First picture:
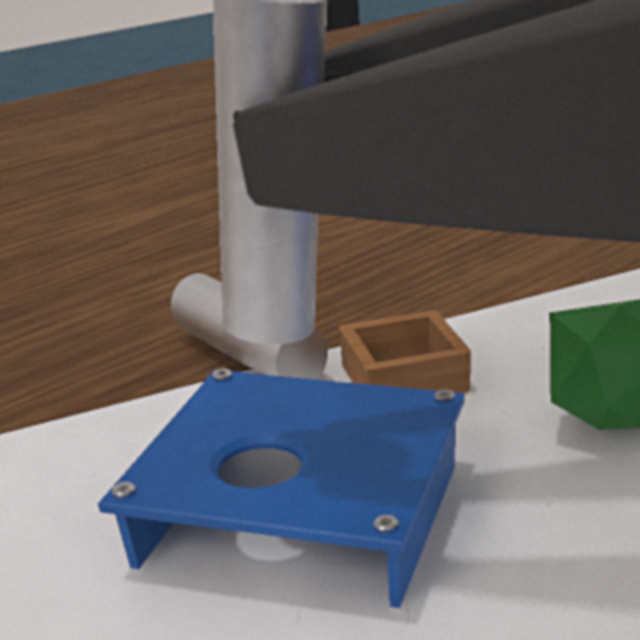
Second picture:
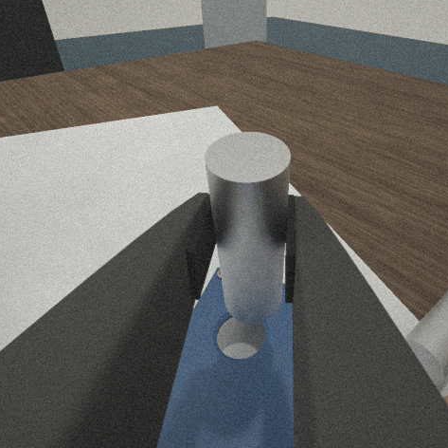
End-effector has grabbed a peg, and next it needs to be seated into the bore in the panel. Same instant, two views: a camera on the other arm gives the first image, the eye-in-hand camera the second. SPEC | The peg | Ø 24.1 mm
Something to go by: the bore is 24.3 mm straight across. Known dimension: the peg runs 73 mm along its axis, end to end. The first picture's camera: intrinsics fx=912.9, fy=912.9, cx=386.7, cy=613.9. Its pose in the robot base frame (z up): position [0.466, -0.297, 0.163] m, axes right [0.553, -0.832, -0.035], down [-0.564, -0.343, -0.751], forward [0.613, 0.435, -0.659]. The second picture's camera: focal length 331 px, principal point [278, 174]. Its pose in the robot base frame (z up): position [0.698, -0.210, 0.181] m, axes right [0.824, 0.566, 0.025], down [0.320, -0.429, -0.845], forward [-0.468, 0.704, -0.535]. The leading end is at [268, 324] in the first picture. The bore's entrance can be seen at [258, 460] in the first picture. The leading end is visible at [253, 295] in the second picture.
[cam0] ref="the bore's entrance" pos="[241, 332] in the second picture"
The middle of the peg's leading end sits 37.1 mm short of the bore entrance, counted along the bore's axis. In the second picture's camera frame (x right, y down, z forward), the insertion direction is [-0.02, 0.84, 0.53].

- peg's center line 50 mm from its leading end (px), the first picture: [269, 114]
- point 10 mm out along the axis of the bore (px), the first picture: [254, 429]
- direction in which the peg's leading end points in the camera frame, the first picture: [-0.09, 0.75, 0.65]
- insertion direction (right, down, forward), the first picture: [0.04, 0.75, 0.66]
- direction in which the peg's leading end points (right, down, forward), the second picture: [-0.03, 0.77, 0.63]
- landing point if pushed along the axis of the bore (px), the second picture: [254, 345]
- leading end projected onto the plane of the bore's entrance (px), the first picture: [284, 446]
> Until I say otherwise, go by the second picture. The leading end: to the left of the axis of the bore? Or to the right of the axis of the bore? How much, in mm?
right, 6.3 mm
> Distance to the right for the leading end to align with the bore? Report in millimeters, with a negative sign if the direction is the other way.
-6.3
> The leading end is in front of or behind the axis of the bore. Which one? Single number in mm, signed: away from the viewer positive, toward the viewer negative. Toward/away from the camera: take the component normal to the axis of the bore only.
-7.6
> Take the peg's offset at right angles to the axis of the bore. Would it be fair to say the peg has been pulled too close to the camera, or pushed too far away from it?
pulled
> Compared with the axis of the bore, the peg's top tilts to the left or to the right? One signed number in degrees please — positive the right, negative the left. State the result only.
-1
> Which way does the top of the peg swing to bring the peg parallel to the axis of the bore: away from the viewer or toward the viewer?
away
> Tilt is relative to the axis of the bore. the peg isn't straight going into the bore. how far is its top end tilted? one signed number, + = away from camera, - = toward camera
-7°
